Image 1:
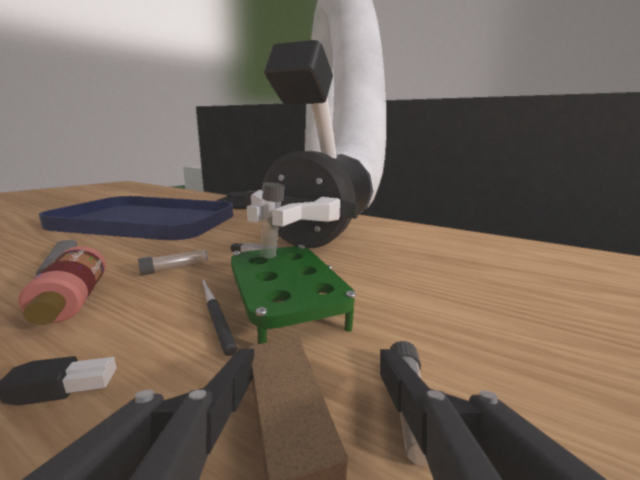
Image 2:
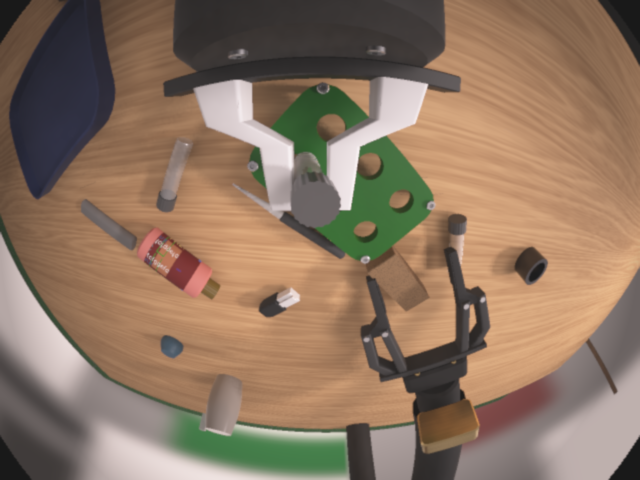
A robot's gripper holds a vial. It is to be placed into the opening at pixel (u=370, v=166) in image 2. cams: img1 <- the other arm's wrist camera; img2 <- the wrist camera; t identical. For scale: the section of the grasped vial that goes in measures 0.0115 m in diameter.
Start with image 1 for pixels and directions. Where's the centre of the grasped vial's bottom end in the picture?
(267, 255)
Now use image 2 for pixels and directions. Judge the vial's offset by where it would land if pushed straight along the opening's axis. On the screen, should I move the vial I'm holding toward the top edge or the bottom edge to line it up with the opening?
bottom
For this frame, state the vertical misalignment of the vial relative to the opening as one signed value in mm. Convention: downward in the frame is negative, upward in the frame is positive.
+2.5 mm
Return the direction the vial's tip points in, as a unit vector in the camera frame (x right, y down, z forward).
[-0.12, -0.53, 0.84]
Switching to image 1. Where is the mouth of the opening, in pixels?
(306, 270)
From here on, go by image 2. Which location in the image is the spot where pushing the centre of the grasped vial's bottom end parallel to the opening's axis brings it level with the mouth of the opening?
(305, 161)
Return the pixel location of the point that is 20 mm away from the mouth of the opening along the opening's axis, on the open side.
(379, 178)
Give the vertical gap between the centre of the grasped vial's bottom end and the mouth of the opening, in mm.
4.4 mm
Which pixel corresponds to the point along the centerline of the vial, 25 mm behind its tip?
(308, 177)
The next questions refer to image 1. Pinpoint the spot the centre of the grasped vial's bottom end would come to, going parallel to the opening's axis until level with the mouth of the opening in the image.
(267, 260)
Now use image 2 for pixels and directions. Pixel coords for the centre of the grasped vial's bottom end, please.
(305, 163)
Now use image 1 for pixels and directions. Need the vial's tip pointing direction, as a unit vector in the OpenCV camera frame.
[-0.14, 0.92, 0.36]
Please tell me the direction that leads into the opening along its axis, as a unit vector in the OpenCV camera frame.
[-0.03, 0.95, 0.32]
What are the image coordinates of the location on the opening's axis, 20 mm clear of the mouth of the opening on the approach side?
(306, 243)
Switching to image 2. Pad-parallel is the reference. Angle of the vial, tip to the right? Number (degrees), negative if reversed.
-7
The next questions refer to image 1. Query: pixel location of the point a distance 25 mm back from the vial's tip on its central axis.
(270, 222)
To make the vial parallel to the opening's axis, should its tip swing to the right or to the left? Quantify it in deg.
right, 6°
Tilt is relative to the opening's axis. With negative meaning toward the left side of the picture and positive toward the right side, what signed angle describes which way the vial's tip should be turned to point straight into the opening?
+6°
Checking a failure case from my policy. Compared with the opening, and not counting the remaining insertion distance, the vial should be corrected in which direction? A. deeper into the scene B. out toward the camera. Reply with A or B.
B
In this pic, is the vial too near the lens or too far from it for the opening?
Too far
